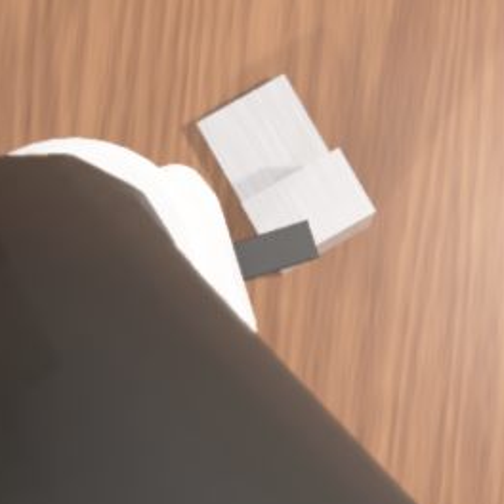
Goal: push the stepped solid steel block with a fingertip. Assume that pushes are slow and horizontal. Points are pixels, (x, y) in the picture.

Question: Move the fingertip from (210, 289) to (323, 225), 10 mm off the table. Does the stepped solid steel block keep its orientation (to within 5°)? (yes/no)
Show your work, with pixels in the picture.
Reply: In the picture, it goes mostly right.
The center of mass is at (298, 197). Projected to the push's height, it's at (299, 202).
The push's line passes below the center of mass.
Pushing right, below the center of mass, turns it counterclockwise.
Answer: no
